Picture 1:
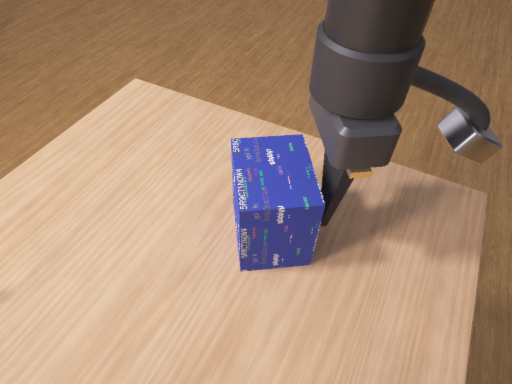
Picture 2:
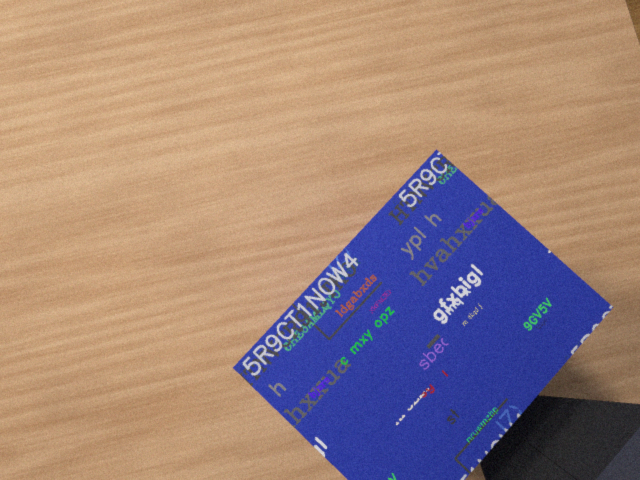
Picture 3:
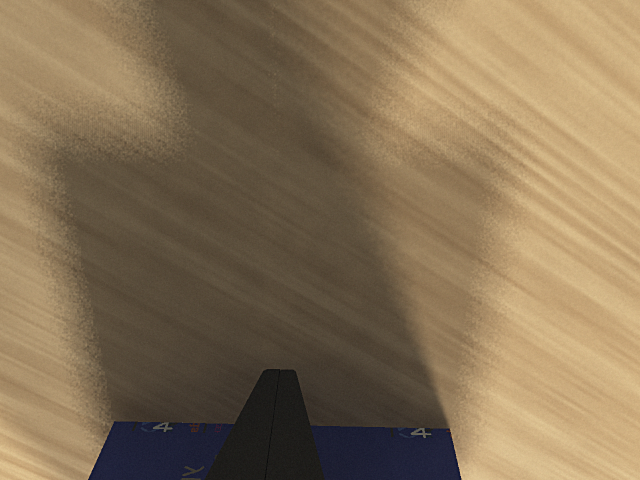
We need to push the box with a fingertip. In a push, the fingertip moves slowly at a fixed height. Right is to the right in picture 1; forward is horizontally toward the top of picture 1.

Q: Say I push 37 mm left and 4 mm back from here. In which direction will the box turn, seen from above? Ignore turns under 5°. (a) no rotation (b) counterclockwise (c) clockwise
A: a
